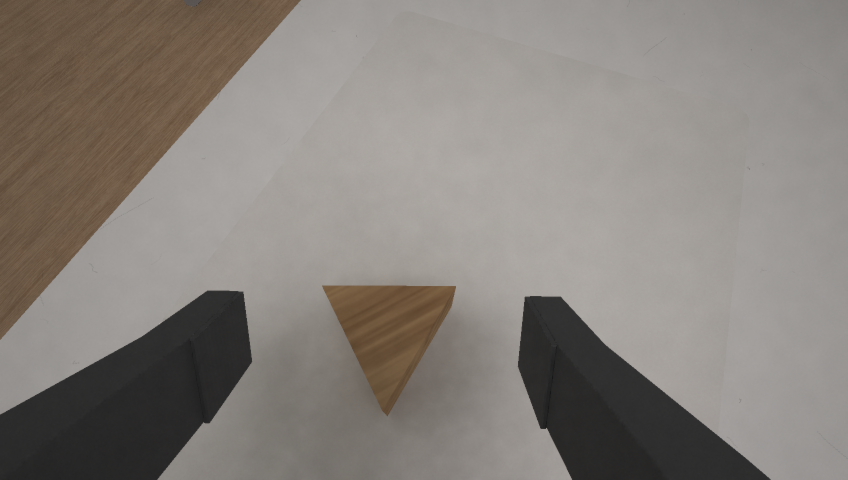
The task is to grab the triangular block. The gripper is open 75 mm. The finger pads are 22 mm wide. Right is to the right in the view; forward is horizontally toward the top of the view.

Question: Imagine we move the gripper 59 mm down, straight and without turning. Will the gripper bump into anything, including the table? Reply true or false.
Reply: false

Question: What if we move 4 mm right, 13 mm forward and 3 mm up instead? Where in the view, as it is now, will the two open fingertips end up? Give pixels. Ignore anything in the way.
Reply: (266, 281) and (531, 285)

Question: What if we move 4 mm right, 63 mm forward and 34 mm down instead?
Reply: (317, 203) and (494, 206)

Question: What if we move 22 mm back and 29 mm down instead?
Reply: (269, 420) and (507, 424)

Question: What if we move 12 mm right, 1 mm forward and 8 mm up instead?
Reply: (285, 315) and (574, 320)

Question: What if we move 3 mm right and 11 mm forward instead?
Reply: (265, 290) and (525, 295)

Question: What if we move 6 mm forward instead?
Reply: (252, 306) and (518, 311)

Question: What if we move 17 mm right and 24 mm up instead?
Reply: (284, 298) and (620, 304)

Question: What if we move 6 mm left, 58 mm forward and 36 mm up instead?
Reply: (219, 72) and (503, 78)
